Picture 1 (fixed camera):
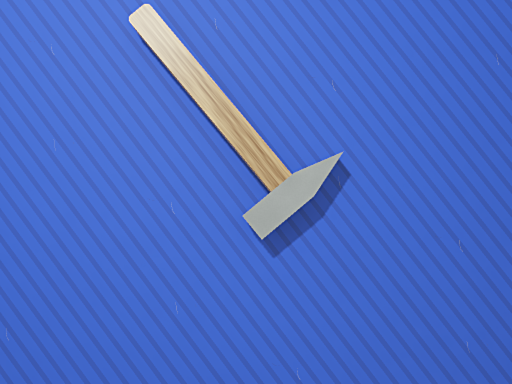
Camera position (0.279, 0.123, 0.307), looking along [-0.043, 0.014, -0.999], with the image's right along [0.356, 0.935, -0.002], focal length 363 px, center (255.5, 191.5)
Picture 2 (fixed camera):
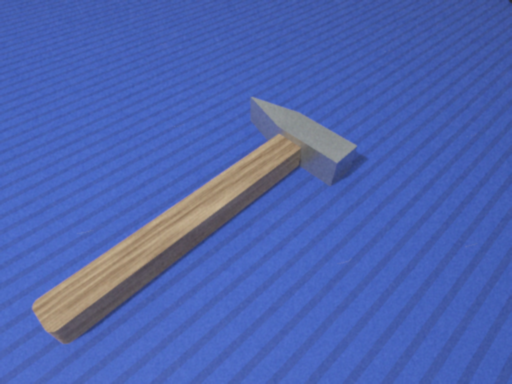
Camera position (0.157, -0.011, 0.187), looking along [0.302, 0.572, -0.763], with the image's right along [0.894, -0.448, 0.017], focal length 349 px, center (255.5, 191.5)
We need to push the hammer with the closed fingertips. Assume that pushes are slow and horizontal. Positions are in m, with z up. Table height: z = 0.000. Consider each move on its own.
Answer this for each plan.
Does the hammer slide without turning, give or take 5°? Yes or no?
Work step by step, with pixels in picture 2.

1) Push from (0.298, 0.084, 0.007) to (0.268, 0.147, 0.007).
Center of mass: (292, 149)
Path: (375, 197) to (290, 153)
The line of the push goes through the center of mass.
That leaves almost no lever to turn it.
Answer: Yes

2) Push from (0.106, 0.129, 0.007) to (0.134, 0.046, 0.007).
Center of mass: (292, 149)
Path: (63, 255) to (152, 373)
Looking along the push, its line passes 0.160 m right of the center of mass.
Pushing on the right turns it counterclockwise.
Answer: No

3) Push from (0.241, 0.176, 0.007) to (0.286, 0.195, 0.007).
Center of mass: (292, 149)
Path: (240, 139) to (279, 110)
Looking along the push, its line passes 0.039 m left of the center of mass.
Pushing on the left turns it clockwise.
Answer: No

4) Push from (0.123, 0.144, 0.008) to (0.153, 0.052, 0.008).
Center of mass: (292, 149)
Path: (89, 225) to (185, 341)
Looking along the push, its line passes 0.139 m right of the center of mass.
Pushing on the right turns it counterclockwise.
Answer: No

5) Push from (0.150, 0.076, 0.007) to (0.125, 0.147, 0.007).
Center of mass: (292, 149)
Path: (164, 302) to (93, 221)
Looking along the push, its line passes 0.135 m left of the center of mass.
Pushing on the left turns it clockwise.
Answer: No

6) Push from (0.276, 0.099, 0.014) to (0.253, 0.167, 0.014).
Center of mass: (292, 149)
Path: (338, 186) to (259, 134)
Looking along the push, its line passes 0.008 m left of the center of mass.
Pushing on the left turns it clockwise.
Answer: No
